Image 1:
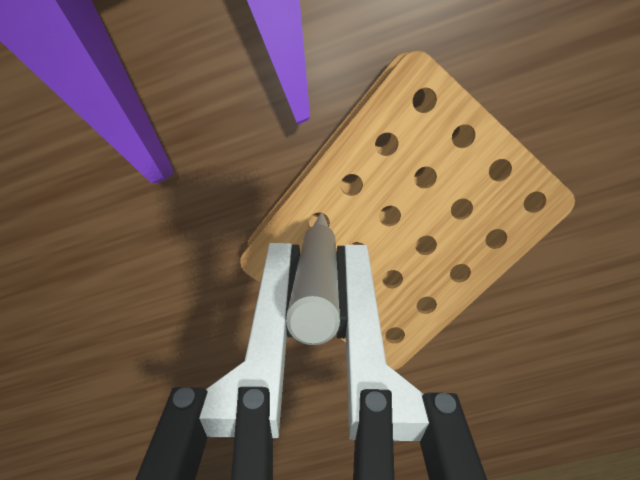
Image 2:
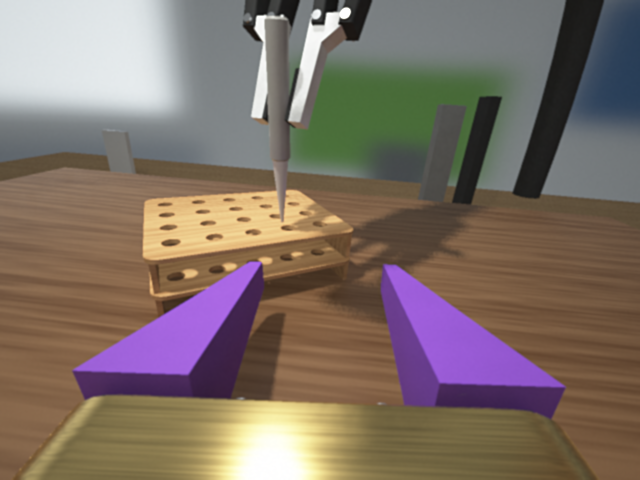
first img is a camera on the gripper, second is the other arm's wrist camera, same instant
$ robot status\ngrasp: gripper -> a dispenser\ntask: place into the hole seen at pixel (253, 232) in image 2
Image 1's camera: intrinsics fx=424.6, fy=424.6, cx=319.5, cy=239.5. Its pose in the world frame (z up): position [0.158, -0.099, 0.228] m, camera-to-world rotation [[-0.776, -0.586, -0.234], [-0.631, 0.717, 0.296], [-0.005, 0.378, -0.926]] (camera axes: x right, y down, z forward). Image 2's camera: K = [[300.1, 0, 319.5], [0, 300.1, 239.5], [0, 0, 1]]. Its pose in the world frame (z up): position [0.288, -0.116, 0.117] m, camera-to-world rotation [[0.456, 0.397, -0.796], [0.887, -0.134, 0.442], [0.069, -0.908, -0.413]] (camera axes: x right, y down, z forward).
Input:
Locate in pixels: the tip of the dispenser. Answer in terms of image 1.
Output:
(321, 215)

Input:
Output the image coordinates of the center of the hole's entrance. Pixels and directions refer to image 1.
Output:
(351, 185)

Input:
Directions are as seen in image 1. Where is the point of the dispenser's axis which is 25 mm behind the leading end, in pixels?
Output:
(320, 228)

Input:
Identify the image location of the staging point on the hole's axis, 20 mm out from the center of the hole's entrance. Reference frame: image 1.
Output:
(354, 197)

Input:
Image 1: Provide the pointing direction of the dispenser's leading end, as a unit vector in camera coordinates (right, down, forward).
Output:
[0.02, -0.27, 0.96]

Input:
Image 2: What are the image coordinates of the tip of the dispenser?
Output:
(282, 222)

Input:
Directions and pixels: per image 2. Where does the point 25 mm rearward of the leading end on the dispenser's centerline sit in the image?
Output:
(281, 184)

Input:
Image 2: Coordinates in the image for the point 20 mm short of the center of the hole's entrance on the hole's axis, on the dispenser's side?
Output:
(252, 201)

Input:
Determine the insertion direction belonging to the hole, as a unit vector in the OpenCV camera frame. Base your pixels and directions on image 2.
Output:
[-0.07, 0.91, 0.41]

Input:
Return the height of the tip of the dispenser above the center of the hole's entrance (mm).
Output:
5.8

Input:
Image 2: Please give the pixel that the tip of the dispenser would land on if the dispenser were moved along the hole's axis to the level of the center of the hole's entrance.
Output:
(282, 230)

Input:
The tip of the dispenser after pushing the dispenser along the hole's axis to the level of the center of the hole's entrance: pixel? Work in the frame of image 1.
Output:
(321, 211)

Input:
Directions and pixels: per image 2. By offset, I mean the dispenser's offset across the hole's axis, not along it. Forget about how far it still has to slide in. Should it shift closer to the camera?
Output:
Yes

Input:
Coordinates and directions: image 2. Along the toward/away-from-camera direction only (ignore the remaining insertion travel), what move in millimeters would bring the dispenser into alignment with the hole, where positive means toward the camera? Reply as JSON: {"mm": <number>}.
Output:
{"mm": 3.2}

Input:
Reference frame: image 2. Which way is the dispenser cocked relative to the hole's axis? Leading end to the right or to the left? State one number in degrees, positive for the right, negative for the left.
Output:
+3

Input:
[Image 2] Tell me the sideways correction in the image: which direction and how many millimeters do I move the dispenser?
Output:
Left, 18.1 mm

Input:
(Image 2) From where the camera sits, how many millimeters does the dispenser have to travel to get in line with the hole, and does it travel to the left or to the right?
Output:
18.1 mm, to the left

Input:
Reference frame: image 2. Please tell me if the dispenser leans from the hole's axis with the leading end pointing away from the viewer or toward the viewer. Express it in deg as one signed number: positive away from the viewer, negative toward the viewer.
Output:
+6

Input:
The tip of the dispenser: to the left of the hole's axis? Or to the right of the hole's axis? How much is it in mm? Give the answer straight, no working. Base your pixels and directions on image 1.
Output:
14.9 mm left

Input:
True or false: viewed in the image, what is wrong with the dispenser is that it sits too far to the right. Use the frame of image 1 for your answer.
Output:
False

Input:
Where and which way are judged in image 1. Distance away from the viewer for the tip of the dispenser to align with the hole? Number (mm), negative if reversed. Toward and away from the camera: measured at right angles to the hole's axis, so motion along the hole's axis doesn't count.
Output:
-10.8

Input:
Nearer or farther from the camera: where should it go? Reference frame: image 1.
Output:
nearer

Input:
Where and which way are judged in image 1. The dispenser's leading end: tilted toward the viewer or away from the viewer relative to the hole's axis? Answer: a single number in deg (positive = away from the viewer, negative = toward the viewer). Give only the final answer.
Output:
+7
